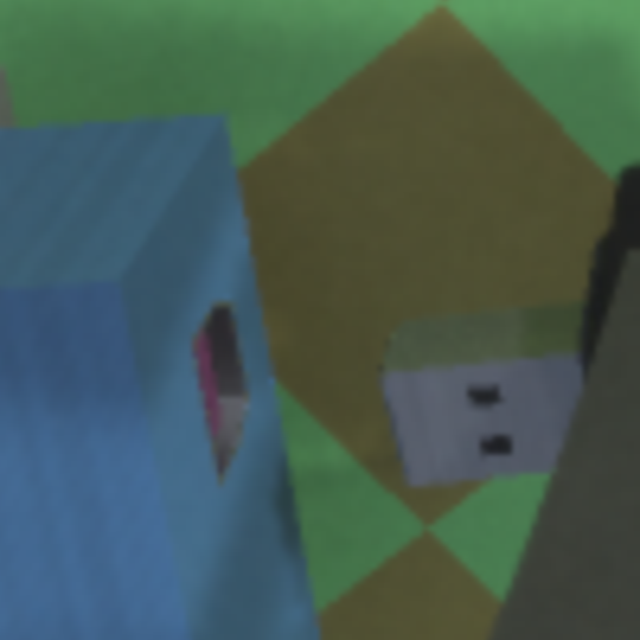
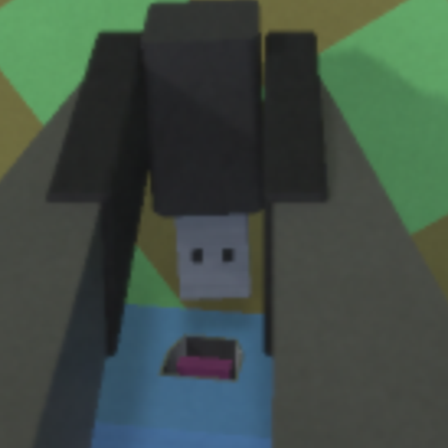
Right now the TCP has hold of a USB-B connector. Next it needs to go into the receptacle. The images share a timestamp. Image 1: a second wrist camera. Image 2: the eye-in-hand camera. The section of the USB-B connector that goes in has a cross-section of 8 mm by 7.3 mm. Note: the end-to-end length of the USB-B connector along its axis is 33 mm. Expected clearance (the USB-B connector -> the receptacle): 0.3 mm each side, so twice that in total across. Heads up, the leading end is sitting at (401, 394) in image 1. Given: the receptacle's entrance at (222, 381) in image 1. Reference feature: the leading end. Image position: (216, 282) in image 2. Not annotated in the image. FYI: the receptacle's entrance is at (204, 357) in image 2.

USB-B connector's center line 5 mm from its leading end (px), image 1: (486, 385)
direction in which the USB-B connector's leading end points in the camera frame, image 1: [-0.99, 0.11, 0.03]
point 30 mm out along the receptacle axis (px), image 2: (200, 128)
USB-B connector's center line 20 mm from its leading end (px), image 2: (207, 126)
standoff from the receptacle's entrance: 10.3 mm
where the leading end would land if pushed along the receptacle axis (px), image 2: (217, 358)
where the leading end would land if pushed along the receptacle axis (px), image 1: (227, 406)
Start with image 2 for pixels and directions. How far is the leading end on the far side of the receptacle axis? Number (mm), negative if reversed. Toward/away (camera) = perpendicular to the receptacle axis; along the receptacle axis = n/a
-0.3
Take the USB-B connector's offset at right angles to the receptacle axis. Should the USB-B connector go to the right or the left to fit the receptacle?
It should go to the left.
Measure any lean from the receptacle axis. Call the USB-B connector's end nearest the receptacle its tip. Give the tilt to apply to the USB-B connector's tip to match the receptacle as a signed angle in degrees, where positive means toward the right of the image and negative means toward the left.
-2°
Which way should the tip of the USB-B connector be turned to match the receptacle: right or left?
Left
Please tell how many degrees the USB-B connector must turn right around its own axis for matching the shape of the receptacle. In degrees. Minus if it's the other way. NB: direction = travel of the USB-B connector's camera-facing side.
-8
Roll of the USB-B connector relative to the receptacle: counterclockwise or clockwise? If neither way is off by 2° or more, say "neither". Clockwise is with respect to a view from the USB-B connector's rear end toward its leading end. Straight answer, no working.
counterclockwise
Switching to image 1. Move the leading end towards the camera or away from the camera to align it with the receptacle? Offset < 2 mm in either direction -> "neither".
neither
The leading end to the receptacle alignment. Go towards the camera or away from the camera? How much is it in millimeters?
towards, 0.7 mm
